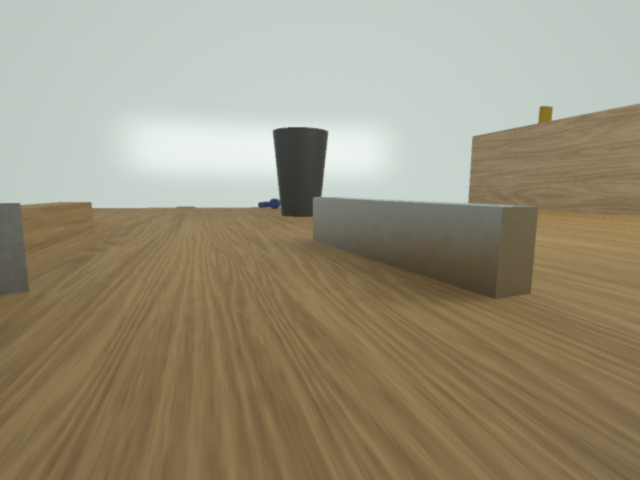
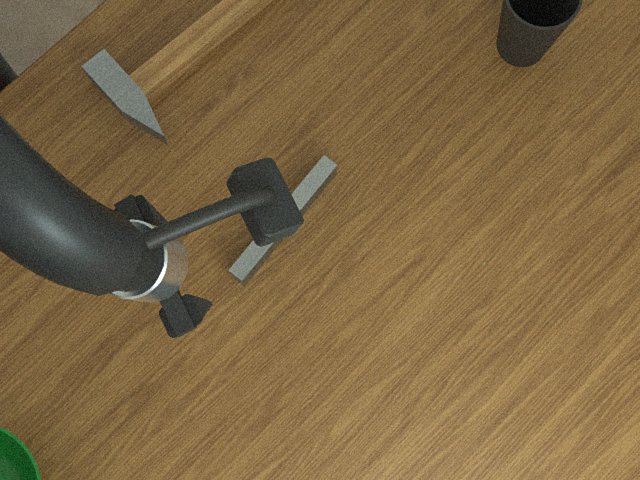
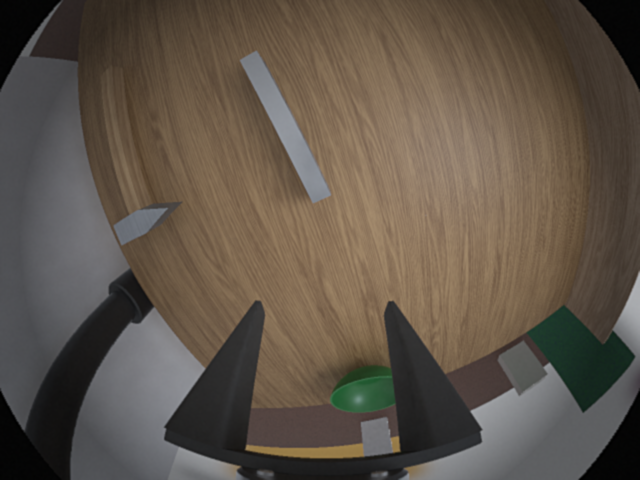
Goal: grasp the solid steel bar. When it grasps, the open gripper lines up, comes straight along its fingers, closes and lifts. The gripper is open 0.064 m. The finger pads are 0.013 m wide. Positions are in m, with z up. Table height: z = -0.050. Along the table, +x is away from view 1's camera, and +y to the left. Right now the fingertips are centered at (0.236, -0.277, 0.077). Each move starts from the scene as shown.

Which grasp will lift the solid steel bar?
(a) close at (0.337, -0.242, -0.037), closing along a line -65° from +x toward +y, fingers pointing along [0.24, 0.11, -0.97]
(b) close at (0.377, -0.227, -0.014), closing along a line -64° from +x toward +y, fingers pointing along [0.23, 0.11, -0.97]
(a)

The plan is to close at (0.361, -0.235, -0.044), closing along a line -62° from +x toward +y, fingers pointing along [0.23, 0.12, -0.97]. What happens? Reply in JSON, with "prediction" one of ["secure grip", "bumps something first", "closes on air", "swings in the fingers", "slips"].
{"prediction": "secure grip"}

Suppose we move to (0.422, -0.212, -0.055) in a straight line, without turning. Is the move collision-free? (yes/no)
no

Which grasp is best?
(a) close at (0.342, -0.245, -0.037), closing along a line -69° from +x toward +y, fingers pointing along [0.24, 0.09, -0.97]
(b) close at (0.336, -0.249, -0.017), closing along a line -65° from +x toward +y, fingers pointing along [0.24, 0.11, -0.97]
(a)

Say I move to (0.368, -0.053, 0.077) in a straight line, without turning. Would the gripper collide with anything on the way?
No.

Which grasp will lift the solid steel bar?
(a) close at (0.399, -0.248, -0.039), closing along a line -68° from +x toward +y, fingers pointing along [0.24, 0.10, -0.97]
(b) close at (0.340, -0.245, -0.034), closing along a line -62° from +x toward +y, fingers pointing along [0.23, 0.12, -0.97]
(b)

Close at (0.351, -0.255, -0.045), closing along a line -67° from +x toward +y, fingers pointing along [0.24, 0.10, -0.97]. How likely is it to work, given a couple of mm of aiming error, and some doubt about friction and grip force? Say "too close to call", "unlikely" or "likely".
likely

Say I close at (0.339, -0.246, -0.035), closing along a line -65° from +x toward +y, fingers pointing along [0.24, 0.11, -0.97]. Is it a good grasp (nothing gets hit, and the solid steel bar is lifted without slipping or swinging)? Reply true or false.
true

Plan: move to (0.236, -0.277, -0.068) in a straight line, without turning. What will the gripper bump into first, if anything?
The table
